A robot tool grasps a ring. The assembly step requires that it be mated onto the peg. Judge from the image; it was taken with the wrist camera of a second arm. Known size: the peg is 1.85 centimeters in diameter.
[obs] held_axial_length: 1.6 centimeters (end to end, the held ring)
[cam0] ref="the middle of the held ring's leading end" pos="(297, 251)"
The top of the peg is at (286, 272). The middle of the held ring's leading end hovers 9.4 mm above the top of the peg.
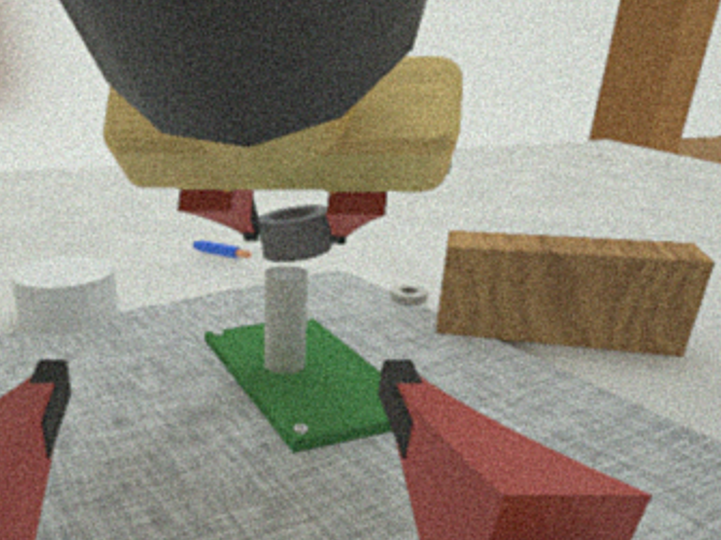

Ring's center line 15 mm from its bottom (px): (293, 216)
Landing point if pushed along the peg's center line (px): (296, 273)
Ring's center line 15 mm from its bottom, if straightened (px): (298, 216)

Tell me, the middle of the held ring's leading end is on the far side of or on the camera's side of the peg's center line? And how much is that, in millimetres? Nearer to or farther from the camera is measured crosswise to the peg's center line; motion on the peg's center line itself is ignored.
Unclear from this view: probably between 10.0 mm to the camera's side and 3.0 mm to the far side. I'd look again from closer, or from another side.

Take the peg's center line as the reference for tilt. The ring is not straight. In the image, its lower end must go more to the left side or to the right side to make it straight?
left

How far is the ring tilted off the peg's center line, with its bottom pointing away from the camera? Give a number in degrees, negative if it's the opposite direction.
-1
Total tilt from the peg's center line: 8 degrees
